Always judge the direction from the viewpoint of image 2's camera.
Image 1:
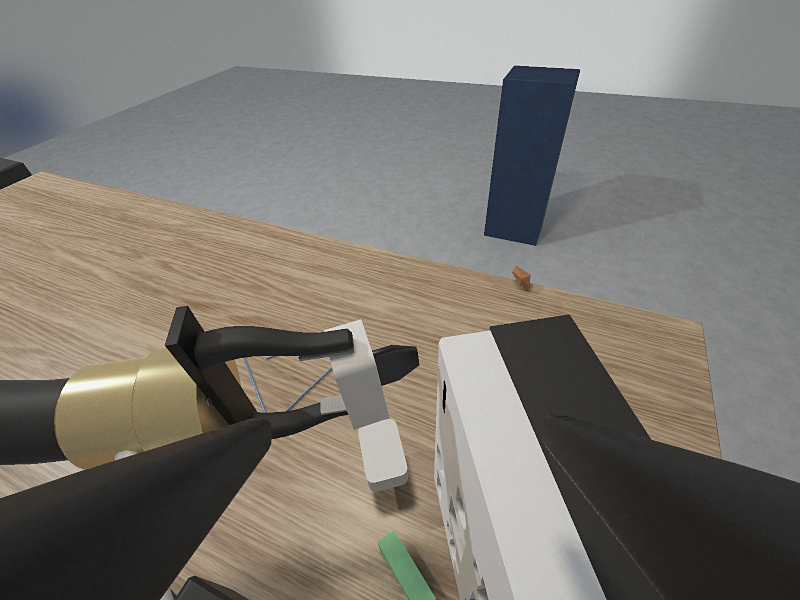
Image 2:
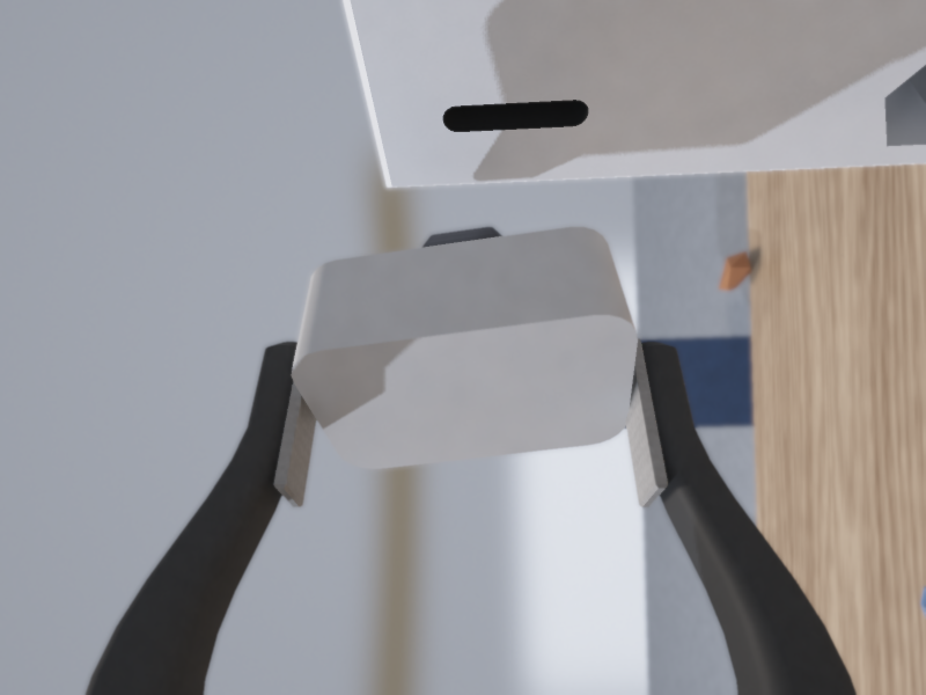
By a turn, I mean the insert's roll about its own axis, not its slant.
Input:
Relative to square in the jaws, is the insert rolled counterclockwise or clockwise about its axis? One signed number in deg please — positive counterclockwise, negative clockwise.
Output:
+8
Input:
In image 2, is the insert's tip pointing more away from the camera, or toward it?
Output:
Away
